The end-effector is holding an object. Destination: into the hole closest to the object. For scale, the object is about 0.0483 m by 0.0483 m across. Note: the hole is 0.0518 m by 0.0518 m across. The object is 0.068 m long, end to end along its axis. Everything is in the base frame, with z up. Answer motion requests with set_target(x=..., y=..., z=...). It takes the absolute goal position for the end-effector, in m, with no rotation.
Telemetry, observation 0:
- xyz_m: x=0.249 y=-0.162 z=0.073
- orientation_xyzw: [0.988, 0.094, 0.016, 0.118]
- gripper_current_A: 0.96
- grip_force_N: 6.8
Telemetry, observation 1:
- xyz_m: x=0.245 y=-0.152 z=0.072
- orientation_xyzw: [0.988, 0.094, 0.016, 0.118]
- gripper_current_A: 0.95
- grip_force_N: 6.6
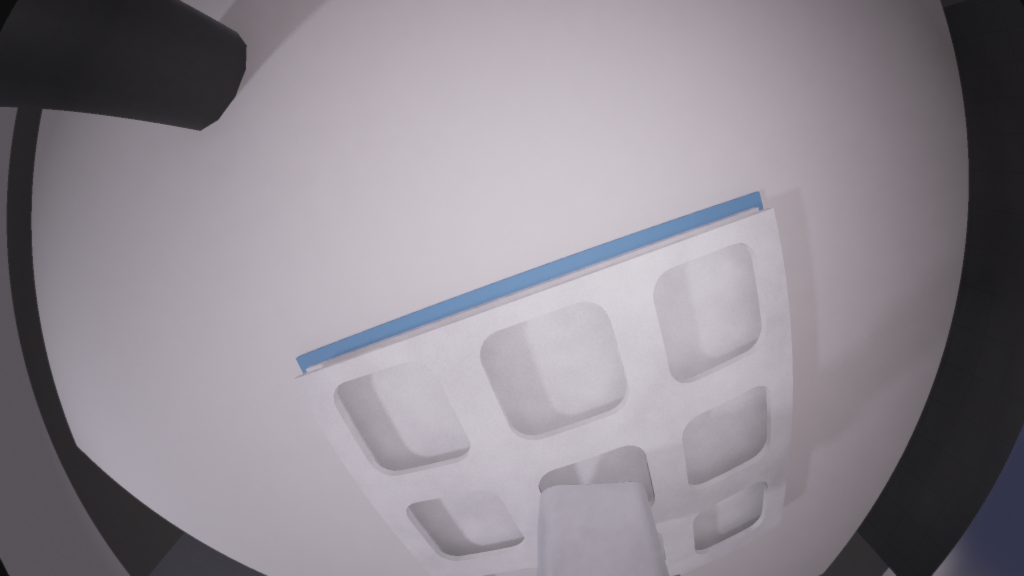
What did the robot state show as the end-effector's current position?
x=0.245 y=-0.152 z=0.072
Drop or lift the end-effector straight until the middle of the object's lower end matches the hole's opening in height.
set_target(x=0.245, y=-0.152, z=0.067)
